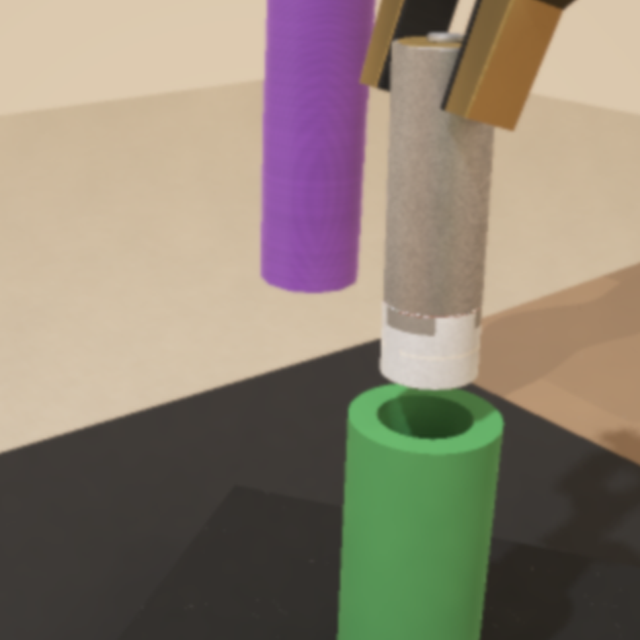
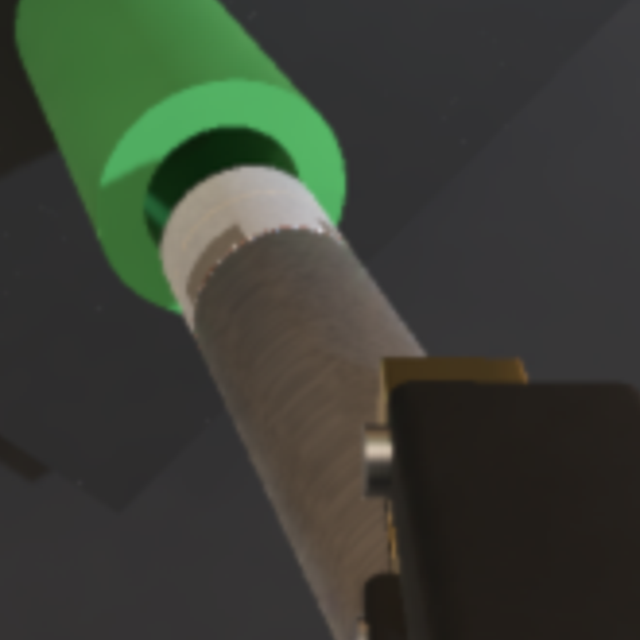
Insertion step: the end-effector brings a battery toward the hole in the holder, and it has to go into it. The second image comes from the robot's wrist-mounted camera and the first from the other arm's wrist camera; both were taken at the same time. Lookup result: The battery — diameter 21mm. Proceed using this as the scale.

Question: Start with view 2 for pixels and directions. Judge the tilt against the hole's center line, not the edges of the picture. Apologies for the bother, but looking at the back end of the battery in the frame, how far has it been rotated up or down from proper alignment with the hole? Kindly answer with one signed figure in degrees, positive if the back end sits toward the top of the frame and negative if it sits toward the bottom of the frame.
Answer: -2°
